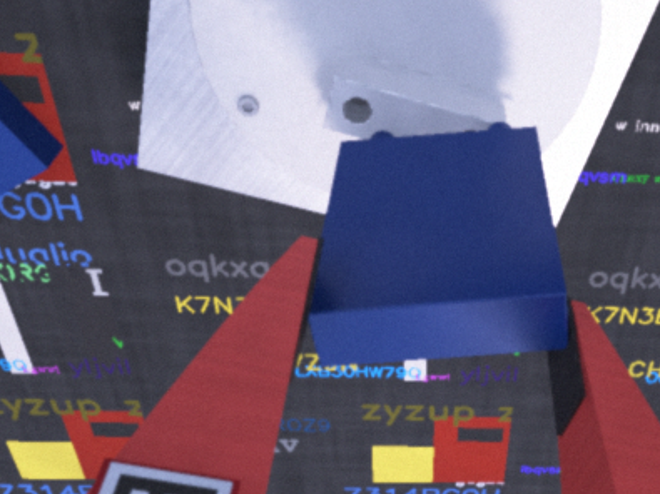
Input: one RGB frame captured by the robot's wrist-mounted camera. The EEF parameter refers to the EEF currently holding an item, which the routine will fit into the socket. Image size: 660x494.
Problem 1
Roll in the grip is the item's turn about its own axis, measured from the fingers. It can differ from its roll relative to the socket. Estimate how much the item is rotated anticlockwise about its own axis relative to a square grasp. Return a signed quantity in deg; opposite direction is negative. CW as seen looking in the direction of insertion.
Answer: +22
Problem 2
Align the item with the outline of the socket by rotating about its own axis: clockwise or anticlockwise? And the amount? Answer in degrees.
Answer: Clockwise, 22 deg
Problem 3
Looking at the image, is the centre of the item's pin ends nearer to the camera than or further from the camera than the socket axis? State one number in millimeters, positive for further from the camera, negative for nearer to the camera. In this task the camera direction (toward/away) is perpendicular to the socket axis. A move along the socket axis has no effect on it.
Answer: +2.1
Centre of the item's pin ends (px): (441, 137)
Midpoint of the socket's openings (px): (415, 127)
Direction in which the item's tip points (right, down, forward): [-0.04, -0.63, 0.78]
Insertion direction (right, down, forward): [-0.04, -0.63, 0.78]
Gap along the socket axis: 0.9 mm
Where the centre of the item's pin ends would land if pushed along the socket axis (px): (441, 135)
